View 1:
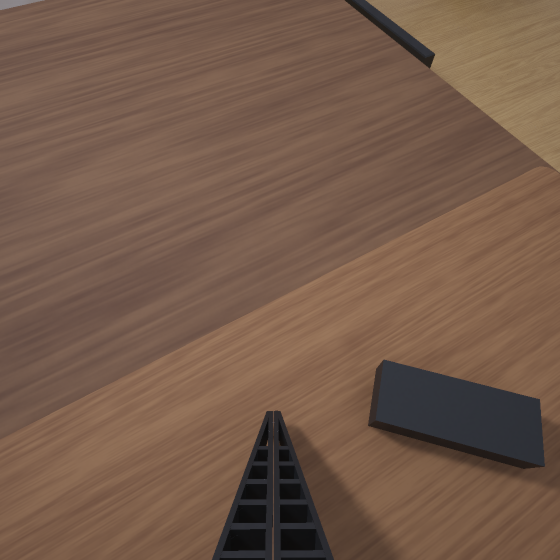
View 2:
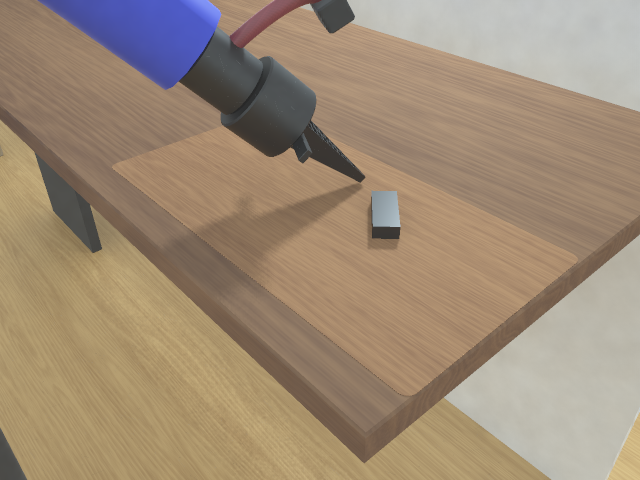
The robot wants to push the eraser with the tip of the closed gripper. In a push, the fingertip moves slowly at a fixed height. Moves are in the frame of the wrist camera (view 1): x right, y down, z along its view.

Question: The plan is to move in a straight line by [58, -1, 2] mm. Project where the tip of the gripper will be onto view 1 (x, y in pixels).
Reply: [422, 413]

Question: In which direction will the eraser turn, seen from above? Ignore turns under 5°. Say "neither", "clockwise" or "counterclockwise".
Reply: neither
